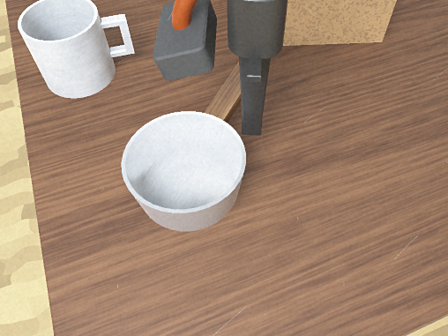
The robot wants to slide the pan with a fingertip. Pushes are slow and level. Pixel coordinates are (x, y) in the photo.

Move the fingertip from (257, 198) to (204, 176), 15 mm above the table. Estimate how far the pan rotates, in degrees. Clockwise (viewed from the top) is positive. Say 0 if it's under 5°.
0
